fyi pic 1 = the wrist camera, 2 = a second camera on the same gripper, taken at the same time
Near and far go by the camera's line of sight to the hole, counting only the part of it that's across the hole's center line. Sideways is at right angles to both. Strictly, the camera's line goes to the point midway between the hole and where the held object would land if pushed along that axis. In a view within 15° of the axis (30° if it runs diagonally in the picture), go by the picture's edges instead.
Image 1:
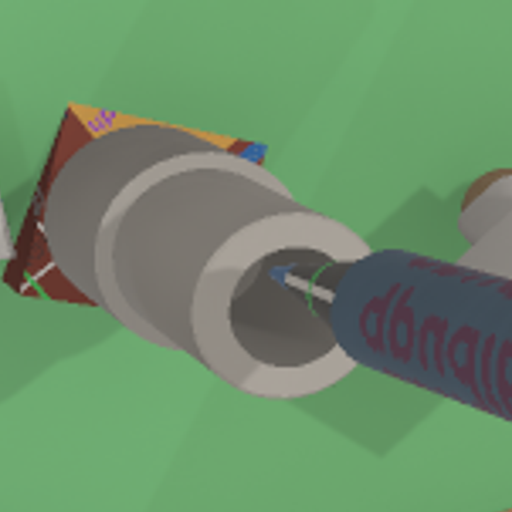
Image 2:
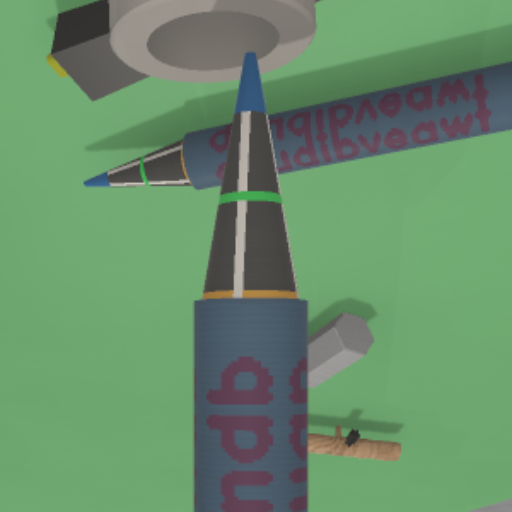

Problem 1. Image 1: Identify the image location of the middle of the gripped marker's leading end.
[274, 272]
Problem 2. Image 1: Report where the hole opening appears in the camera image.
[293, 307]
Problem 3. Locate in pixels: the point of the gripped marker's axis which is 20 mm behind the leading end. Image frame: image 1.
[360, 299]
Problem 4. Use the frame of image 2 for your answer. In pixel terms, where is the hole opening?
[213, 42]
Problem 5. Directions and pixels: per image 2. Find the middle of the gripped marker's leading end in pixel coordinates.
[250, 54]
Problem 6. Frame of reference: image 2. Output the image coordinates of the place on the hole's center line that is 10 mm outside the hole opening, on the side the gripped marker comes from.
[217, 136]
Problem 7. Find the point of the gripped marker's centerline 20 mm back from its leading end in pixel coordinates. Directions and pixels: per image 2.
[250, 242]
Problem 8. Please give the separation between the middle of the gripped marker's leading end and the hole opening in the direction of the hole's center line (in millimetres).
0.3
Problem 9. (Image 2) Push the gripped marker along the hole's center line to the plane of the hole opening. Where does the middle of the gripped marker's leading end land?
[250, 51]
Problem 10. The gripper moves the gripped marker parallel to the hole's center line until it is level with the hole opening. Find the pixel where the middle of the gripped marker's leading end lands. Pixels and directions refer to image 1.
[274, 271]
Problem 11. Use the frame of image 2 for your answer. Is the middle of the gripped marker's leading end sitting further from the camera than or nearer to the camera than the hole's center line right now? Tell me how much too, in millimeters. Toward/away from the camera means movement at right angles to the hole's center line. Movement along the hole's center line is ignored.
2.7 mm further
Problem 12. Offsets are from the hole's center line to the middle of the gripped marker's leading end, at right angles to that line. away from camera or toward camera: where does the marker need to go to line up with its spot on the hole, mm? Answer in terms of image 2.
toward camera, 2.7 mm
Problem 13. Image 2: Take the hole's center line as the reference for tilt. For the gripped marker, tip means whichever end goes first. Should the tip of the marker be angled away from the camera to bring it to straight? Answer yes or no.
yes
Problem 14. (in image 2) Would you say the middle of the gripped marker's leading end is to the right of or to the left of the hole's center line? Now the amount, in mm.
3.8 mm right
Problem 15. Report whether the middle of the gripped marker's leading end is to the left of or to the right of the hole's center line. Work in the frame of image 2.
right
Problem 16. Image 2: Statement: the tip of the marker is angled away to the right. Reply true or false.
true
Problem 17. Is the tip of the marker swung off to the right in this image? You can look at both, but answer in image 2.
Yes.
